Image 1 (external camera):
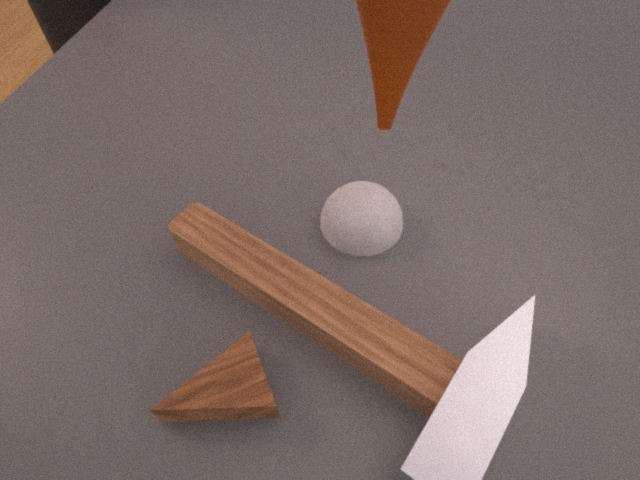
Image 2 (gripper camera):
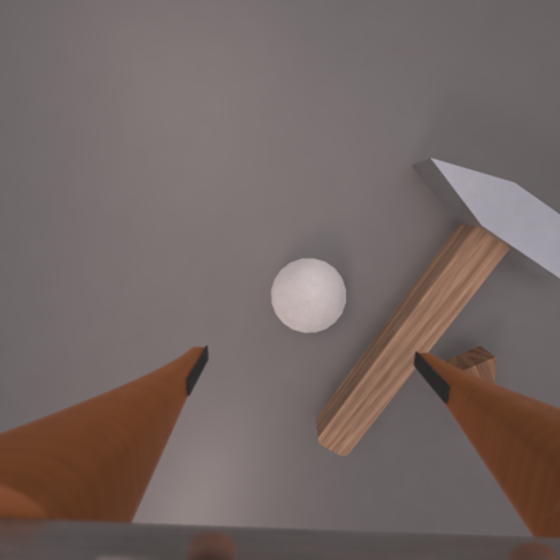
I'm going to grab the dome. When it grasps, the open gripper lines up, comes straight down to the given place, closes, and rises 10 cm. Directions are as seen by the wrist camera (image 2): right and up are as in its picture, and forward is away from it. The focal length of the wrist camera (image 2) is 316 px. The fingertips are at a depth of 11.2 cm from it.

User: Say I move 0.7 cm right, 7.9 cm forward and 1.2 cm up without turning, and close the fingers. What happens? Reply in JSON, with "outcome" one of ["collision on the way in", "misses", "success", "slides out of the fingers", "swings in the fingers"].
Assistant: {"outcome": "slides out of the fingers"}

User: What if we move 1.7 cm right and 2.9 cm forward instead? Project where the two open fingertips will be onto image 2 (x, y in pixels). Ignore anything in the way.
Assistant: (261, 337) and (424, 342)
